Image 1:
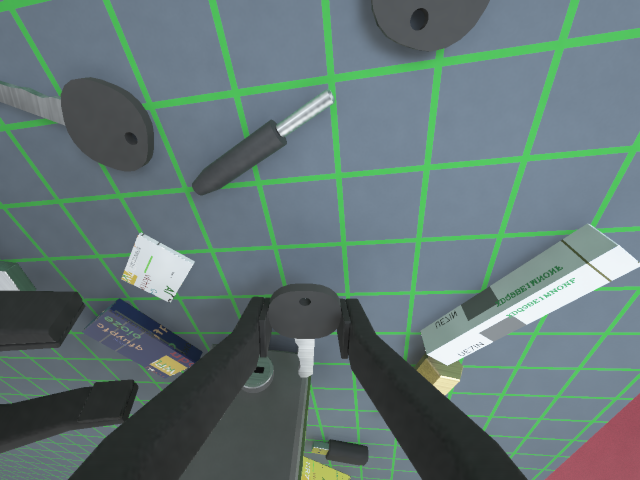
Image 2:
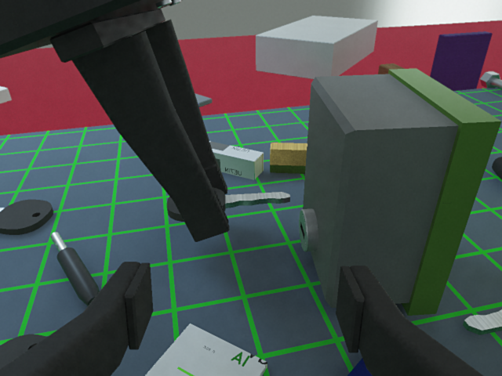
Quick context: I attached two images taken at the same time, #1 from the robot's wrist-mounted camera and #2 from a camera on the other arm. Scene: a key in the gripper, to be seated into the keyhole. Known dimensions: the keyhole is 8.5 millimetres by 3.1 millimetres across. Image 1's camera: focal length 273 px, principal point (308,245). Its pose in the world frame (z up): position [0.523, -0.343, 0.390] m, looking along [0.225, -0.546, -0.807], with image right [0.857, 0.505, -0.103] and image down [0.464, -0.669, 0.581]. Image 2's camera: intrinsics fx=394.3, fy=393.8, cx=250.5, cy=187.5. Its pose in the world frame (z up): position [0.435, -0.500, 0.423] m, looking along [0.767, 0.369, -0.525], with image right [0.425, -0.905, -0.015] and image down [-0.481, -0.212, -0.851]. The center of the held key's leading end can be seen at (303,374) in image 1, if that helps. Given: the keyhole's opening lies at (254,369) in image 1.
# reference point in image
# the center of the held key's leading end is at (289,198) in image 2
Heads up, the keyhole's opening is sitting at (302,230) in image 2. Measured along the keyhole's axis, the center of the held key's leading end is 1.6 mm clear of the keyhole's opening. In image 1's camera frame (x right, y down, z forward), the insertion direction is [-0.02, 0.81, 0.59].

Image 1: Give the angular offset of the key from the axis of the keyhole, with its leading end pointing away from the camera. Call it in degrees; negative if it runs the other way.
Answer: 0

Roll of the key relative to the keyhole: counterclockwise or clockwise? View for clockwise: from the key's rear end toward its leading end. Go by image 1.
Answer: counterclockwise

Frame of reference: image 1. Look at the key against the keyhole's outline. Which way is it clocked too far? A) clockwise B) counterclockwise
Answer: B

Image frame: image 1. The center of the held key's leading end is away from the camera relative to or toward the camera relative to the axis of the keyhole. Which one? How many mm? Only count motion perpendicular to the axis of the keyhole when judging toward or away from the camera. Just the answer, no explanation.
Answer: toward, 6.8 mm

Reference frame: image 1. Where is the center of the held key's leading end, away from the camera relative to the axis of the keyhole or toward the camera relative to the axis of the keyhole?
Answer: toward
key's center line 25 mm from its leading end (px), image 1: (304,341)
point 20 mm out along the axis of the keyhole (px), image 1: (250,343)
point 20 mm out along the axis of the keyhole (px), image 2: (253,233)
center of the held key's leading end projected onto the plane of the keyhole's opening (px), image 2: (293,197)
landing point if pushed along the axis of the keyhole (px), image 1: (303,376)
